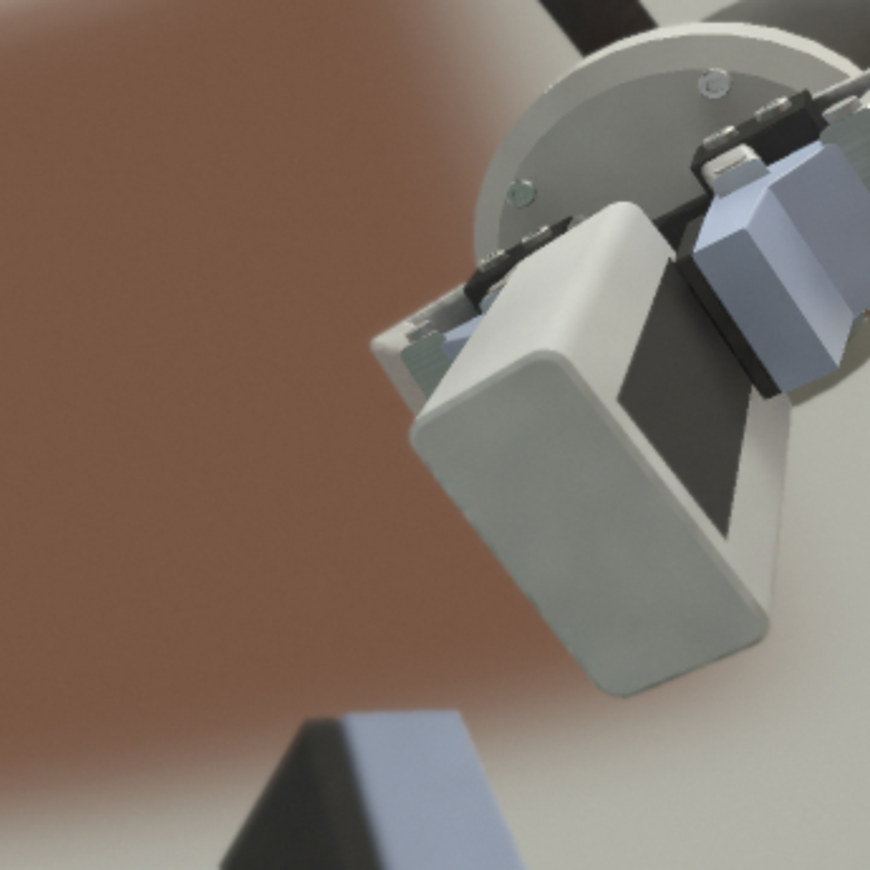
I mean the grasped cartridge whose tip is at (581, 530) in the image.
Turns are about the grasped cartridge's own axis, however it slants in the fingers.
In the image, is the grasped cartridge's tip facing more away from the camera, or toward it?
Toward

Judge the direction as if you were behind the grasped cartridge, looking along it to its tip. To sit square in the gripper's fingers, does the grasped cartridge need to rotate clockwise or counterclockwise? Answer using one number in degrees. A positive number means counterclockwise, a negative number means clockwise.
4.4

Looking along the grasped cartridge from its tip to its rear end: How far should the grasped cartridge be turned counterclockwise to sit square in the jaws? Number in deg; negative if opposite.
-4.4
